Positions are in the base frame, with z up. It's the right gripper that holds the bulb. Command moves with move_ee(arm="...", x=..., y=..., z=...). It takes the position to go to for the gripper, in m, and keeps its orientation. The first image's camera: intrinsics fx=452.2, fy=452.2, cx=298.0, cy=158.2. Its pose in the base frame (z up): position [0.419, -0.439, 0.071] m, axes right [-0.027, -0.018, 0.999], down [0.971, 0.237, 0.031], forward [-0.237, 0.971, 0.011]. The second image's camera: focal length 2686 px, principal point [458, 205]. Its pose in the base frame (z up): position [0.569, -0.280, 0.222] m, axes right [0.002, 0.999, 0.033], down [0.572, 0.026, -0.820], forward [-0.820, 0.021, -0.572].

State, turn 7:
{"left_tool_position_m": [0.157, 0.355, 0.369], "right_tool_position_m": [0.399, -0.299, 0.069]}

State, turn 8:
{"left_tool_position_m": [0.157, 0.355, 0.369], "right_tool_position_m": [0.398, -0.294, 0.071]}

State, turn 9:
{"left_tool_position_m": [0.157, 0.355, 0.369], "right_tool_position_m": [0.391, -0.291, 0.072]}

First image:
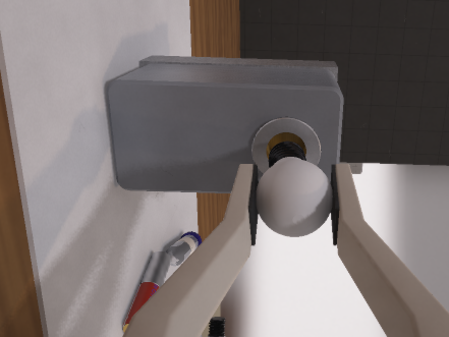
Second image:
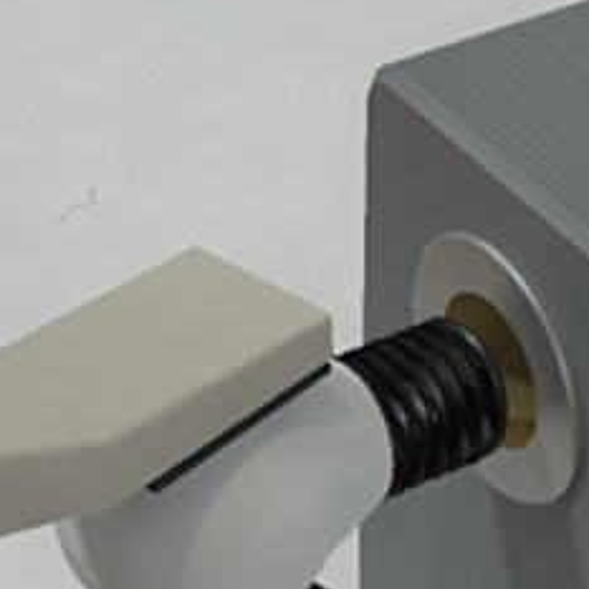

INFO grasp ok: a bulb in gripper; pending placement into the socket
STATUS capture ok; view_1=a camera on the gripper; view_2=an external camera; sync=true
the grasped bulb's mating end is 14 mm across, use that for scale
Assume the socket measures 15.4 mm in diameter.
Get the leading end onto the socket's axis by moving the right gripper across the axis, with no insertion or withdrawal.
move_ee(arm="right", x=0.390, y=-0.291, z=0.072)

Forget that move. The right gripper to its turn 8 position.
move_ee(arm="right", x=0.398, y=-0.294, z=0.071)
